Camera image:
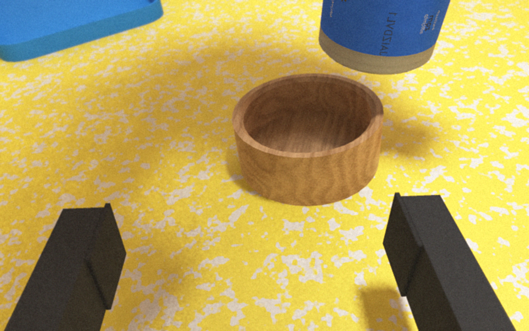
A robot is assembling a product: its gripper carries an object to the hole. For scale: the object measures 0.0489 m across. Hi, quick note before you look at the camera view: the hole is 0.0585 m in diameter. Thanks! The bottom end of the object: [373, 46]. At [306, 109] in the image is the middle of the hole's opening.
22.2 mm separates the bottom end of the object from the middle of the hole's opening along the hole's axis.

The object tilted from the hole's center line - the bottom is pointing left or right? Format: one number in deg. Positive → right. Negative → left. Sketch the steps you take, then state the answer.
Bottom at [373, 46]
10 mm back along its center line: [378, 25]
If it were straight, that would be at [375, 24]
The difference has a component of 3.1 px right
At about 2.44 px/mm, that's 3.1 / 2.44 = 1.3 mm
Its rear end leans asin(1.3 / 10) = 7° that way, so its bottom points left
=> -7
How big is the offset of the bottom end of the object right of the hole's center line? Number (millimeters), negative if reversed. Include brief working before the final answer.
Bottom at [373, 46], hole at [306, 109]
Gap along the axis ≈ 22.2 mm
Pushed straight in, it lands at [370, 90]
Its miss has a component of 64.1 px right
Scale that way ≈ 2.19 px/mm
Offset = 64.1 / 2.19 = 29.3 mm
=> 29.3
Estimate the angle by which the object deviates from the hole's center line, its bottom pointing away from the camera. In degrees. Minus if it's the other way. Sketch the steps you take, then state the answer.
If it were straight, the object would be seen about 65° from end-on
It's seen about 62° from end-on
Its rear end leans 65 - 62 = 3° toward the camera, so its bottom points away from the camera
=> 3
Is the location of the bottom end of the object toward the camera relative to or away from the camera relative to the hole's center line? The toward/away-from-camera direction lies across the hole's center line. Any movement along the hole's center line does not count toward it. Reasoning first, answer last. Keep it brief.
Bottom at [373, 46], hole at [306, 109]
Gap along the axis ≈ 22.2 mm
Pushed straight in, it lands at [370, 90]
Its miss has a component of 18.2 px away from the camera
Scale that way ≈ 1.15 px/mm
Offset = 18.2 / 1.15 = 15.8 mm
=> away
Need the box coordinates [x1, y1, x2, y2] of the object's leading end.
[322, 23, 426, 74]
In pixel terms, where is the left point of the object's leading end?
[322, 42]
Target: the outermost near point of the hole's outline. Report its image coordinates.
[301, 149]
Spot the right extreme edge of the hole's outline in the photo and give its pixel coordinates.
[371, 109]
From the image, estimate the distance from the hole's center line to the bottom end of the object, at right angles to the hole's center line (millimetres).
33.3 mm
